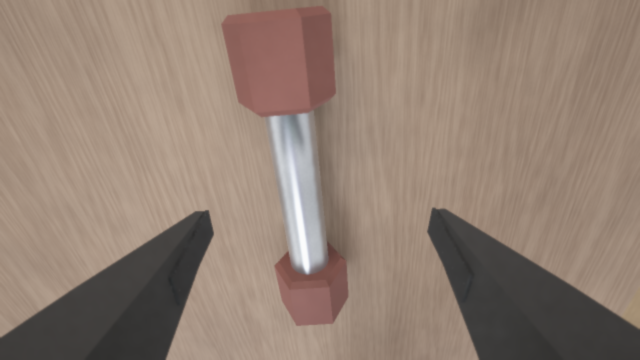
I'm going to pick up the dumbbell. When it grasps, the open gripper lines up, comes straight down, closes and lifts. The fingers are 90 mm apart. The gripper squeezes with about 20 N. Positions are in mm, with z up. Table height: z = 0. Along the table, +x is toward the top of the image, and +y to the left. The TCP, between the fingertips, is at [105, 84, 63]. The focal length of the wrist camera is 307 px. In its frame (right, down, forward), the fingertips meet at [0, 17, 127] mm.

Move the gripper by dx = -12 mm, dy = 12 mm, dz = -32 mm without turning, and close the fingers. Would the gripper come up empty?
Yes.

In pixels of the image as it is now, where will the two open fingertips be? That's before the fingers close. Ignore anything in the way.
[211, 202] and [383, 201]

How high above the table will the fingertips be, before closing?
31 mm

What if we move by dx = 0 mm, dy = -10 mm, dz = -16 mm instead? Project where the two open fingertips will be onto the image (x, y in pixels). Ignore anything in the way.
[244, 200] and [439, 198]

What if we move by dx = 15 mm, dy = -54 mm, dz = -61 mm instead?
[335, 134] and [494, 133]

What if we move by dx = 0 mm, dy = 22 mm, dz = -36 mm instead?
[190, 179] and [365, 177]

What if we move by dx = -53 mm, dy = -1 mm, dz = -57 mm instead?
[253, 233] and [389, 232]
